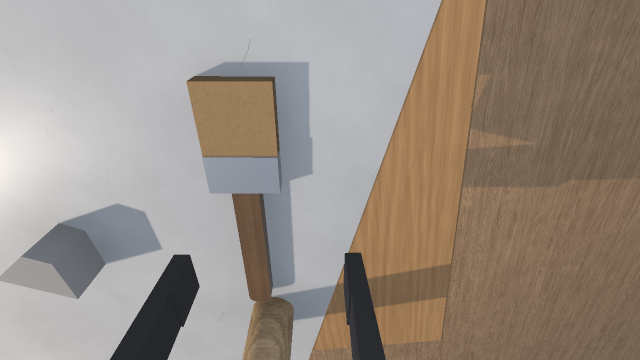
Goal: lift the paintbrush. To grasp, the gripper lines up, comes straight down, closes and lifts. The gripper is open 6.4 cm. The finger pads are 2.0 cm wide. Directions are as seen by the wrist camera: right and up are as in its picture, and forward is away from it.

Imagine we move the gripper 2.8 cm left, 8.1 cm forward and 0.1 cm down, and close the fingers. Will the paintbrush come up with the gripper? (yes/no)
no

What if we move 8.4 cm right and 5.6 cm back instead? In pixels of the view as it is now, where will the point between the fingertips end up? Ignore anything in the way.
(571, 335)

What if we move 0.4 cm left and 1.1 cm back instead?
(255, 278)

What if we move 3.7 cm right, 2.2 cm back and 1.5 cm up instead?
(361, 245)

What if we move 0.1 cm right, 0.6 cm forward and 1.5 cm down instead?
(273, 299)
